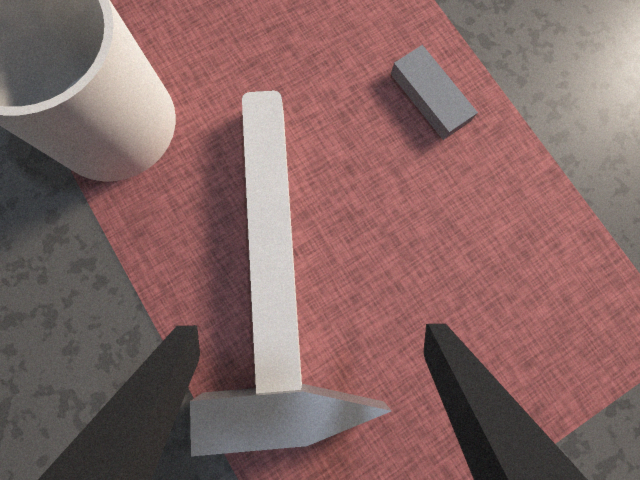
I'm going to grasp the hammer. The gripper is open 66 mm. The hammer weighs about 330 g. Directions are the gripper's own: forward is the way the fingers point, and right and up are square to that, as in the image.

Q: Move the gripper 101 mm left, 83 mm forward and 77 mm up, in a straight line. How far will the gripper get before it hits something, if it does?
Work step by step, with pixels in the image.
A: Path of the gripper's tip: (312, 338) to (64, 67)
Height above the table: 98 mm to 65 mm
After 109 mm, a finger hits the mug at (20, 115).
Answer: About 109 mm

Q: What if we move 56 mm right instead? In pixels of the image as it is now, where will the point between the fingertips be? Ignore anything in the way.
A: (502, 337)

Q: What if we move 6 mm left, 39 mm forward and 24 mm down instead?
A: (298, 337)

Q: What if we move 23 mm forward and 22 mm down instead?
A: (312, 354)

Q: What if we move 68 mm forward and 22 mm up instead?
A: (311, 206)
